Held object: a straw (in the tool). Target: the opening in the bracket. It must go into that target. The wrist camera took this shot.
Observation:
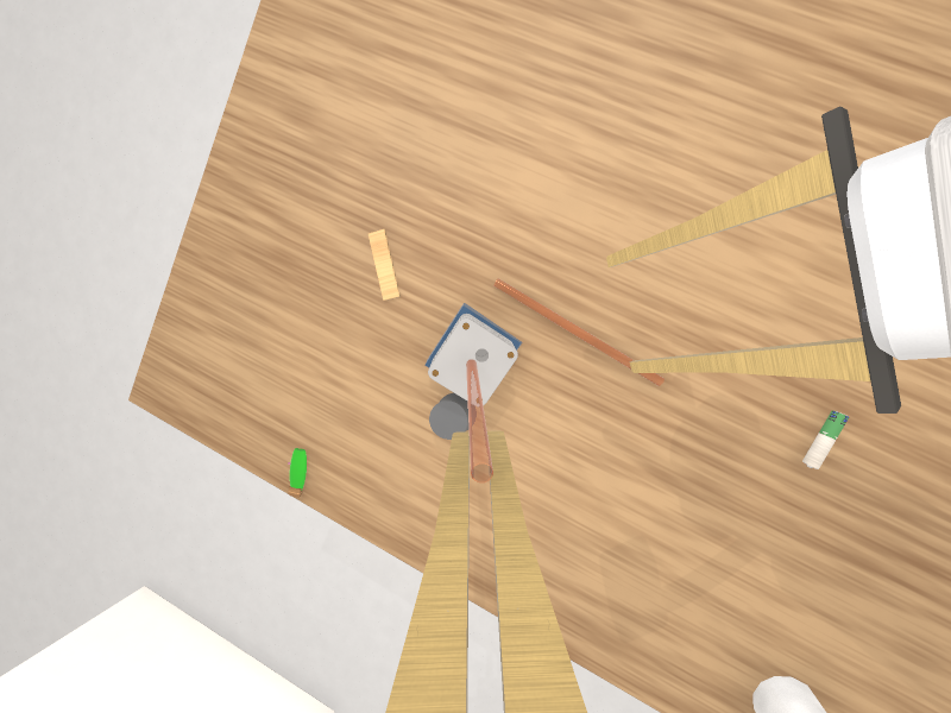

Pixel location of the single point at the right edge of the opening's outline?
[488, 355]
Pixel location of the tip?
[471, 364]
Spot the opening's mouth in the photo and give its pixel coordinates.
[482, 355]
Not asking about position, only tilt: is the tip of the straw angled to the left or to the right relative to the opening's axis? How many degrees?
Left, 1.2°
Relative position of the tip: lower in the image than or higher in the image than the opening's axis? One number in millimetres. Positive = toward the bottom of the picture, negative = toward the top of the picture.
+6
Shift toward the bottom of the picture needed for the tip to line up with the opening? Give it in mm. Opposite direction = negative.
-6
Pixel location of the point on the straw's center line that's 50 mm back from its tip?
[473, 384]
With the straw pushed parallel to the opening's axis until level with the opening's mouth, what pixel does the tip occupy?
[471, 362]
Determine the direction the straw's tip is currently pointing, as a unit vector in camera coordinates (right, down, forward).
[-0.05, -0.22, 0.97]
